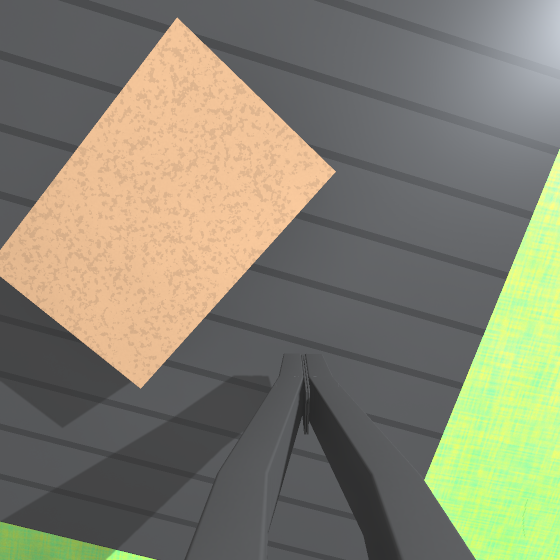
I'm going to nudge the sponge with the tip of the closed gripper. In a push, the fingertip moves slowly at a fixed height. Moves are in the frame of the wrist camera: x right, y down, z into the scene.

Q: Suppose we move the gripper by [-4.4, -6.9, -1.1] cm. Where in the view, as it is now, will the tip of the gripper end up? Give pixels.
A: [195, 210]

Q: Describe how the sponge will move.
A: It slides, and turns counterclockwise by about 10° (seen from above).

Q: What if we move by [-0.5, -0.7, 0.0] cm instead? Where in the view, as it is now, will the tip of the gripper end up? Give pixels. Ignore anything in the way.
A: [291, 355]

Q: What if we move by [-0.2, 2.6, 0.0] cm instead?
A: [297, 432]

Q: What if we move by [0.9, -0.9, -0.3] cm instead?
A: [322, 354]
